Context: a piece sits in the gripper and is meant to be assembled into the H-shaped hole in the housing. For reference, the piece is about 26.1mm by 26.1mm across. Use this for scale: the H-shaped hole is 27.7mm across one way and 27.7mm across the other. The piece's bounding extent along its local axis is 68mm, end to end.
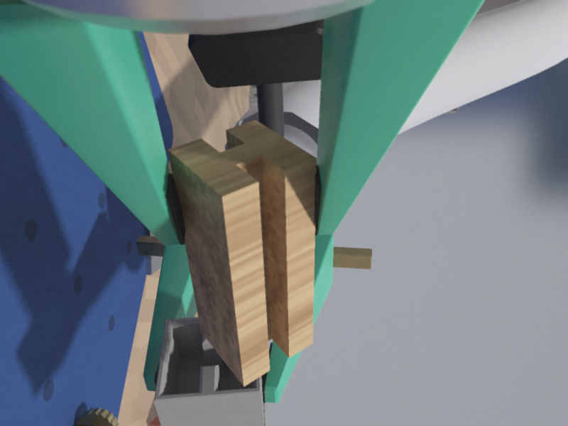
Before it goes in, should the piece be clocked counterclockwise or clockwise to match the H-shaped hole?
clockwise
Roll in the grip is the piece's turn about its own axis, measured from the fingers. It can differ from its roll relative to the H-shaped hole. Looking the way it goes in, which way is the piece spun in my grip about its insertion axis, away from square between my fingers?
Counterclockwise
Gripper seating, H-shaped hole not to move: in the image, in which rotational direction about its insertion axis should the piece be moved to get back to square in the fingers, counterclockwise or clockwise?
Clockwise
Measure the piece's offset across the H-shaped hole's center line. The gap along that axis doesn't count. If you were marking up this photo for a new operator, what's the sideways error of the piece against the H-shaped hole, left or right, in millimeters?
Right, 15.4 mm
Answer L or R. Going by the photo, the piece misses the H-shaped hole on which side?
R
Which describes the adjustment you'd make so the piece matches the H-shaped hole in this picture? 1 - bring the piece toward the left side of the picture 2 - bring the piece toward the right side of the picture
1
